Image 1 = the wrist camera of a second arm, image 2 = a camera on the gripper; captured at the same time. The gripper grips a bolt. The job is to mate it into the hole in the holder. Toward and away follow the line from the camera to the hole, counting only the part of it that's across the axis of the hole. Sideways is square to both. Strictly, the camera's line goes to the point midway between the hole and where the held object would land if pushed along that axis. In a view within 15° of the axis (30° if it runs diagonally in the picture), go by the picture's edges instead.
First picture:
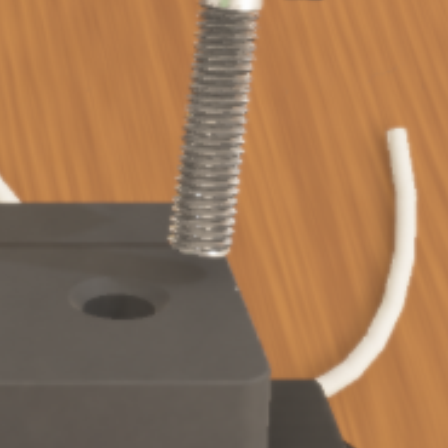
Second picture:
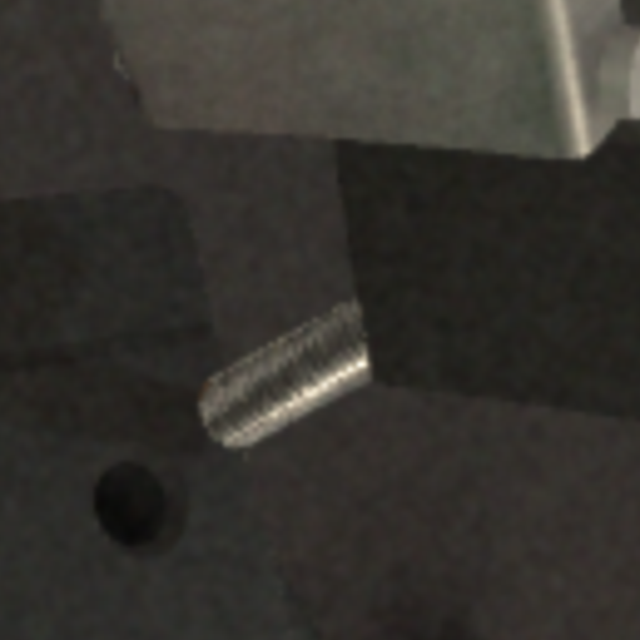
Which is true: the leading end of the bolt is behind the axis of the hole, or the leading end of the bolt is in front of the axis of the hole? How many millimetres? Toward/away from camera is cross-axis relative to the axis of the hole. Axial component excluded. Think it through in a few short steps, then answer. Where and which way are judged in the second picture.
The second picture: tip at [226, 413], hole at [140, 499]
The first picture: tip at [199, 247], hole at [119, 296]
Let g be the gap along the axis, d the offset away from the second picture's camera, and s the offset downward in the second picture
s ≈ -3.2 mm
In the second picture it looks 8.3 mm out along the axis: 0.61 g + 0.79 d + 0.01 s = 8.3
In the first picture it looks 4.7 mm out along the axis: 0.91 g + 0.11 d - 0.4 s = 4.7
Solving: g = 2.7 mm, d = 8.4 mm
So: 8.4 mm behind
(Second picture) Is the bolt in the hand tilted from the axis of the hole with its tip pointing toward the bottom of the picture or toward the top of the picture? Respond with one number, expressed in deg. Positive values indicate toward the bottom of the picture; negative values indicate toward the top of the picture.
4
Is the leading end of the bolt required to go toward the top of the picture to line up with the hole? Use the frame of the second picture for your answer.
no
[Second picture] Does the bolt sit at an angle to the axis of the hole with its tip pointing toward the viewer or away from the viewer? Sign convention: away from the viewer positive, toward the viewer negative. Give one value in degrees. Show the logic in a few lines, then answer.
Tip at [226, 413]
10 mm back along its center line: [317, 363]
If it were straight, that would be at [310, 375]
The difference has a component of 11.9 px away from the viewer
At about 10.34 px/mm, that's 11.9 / 10.34 = 1.2 mm
Its rear end leans asin(1.2 / 10) = 7° that way, so its tip points toward the viewer
So: -7
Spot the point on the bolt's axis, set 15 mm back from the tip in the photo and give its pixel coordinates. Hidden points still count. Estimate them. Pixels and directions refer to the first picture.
[218, 88]
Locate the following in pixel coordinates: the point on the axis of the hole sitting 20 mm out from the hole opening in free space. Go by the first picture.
[123, 79]
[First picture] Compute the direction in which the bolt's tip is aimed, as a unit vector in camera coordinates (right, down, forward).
[-0.11, 0.99, 0.12]
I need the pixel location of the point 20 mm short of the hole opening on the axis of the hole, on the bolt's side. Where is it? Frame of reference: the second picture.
[309, 424]
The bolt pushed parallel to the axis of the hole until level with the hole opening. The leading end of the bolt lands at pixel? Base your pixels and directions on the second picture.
[205, 423]
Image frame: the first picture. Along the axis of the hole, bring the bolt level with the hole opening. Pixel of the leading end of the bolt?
[198, 274]
